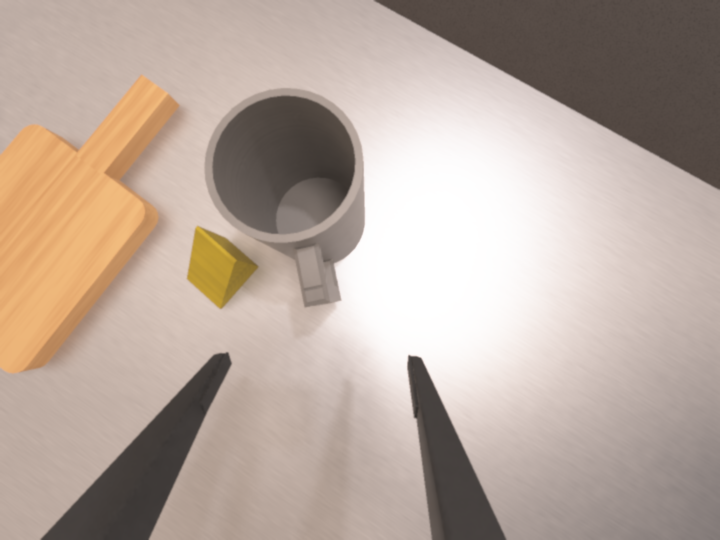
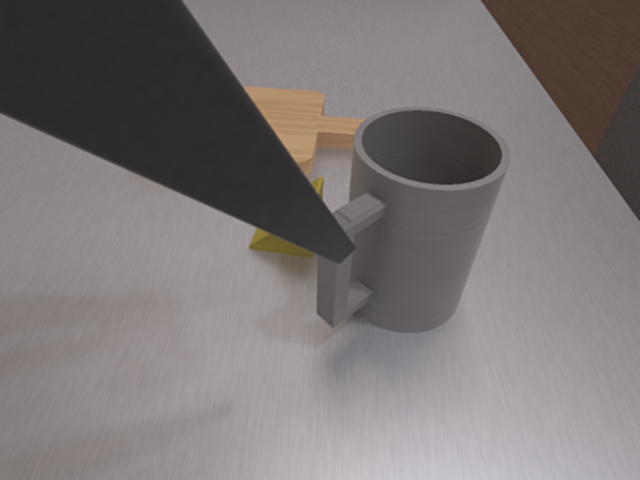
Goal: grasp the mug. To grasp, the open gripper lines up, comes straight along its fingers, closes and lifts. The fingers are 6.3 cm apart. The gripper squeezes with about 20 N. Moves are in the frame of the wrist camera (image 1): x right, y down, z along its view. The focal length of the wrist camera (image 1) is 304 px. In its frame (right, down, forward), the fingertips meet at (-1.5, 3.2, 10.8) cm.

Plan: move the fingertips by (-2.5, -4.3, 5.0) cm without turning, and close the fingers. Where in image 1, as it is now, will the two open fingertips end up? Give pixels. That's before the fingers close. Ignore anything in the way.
(223, 246) and (343, 247)

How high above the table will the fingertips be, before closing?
6.5 cm

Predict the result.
It's held firmly, and lifts cleanly.

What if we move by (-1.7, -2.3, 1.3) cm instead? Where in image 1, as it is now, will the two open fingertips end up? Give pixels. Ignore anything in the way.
(203, 291) and (360, 293)

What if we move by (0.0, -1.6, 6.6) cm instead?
(279, 296) and (389, 297)

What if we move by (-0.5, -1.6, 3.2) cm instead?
(249, 303) and (385, 305)

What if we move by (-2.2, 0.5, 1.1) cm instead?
(185, 363) and (345, 366)
